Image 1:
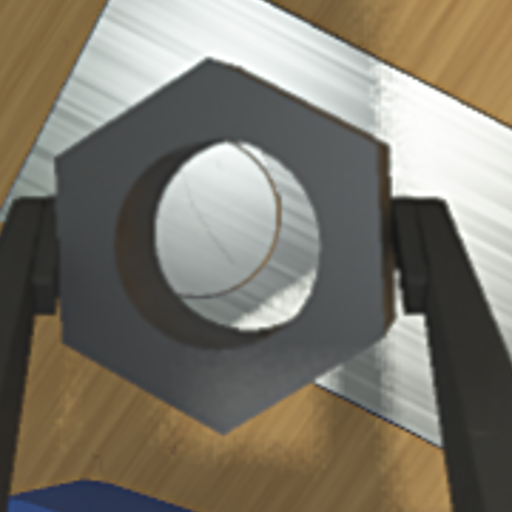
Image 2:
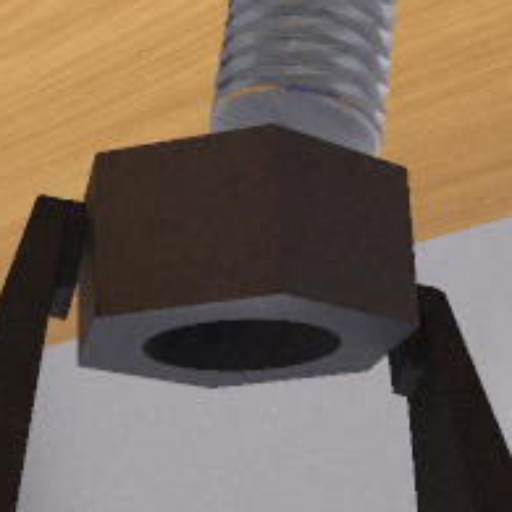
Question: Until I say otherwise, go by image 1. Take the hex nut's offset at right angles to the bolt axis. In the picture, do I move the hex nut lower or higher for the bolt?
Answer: Move it higher in the picture.
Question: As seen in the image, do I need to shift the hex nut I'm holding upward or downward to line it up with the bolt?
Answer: upward
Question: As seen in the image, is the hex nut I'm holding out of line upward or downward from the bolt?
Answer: downward
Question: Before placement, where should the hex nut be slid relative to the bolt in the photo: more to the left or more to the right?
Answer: It should be slid more to the left.
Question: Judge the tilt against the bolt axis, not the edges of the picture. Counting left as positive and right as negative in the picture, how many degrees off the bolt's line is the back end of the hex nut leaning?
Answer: 11°
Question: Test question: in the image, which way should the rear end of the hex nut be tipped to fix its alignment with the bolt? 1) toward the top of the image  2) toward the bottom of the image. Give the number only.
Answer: 2
